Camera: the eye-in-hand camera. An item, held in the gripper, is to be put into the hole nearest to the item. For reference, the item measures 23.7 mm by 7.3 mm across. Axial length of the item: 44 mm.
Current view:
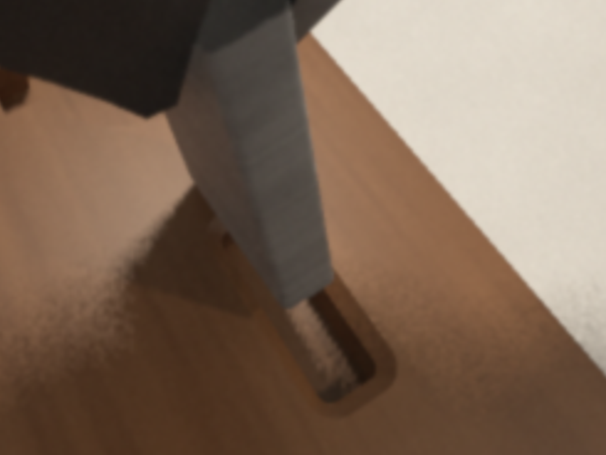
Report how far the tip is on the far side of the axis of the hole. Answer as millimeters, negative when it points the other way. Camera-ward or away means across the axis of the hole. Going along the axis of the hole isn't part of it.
6
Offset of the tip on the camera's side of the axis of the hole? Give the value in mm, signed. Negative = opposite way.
-6
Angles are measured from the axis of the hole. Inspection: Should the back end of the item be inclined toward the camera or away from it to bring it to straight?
The back end should be inclined 2° toward the camera.
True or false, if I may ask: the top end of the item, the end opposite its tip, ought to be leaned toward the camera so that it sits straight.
True
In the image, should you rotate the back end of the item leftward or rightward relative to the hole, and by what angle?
Rightward, 14°
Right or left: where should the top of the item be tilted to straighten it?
right
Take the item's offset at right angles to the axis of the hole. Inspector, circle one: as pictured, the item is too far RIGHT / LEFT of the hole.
Left
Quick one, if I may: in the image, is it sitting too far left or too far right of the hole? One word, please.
left
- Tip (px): (256, 221)
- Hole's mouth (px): (296, 295)
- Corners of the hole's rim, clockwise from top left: (217, 231), (269, 202), (385, 368), (328, 405)
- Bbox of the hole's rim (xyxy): [217, 202, 385, 405]
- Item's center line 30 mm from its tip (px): (208, 65)
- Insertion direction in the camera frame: [0.02, 0.56, 0.83]
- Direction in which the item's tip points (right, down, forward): [0.23, 0.63, 0.75]
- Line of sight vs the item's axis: 30°
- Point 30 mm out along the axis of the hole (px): (336, 190)
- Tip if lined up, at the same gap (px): (302, 282)
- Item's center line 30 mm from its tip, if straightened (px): (280, 87)
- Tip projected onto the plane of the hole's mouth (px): (253, 237)
